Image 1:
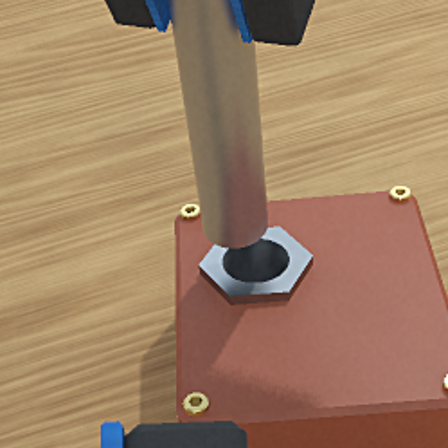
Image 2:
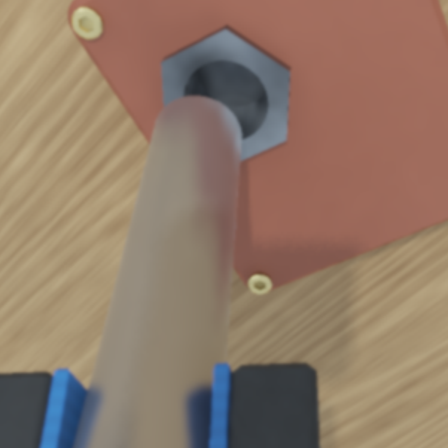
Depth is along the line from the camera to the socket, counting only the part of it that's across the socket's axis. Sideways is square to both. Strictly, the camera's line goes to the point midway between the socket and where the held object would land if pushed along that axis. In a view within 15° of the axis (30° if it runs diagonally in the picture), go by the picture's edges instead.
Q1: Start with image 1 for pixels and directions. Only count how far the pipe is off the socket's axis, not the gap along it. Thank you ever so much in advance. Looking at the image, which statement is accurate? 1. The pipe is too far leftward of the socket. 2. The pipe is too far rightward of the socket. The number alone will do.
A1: 1
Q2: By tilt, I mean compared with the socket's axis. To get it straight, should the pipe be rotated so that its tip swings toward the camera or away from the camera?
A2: Toward the camera
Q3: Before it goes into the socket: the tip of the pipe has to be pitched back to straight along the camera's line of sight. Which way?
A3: Toward the lens
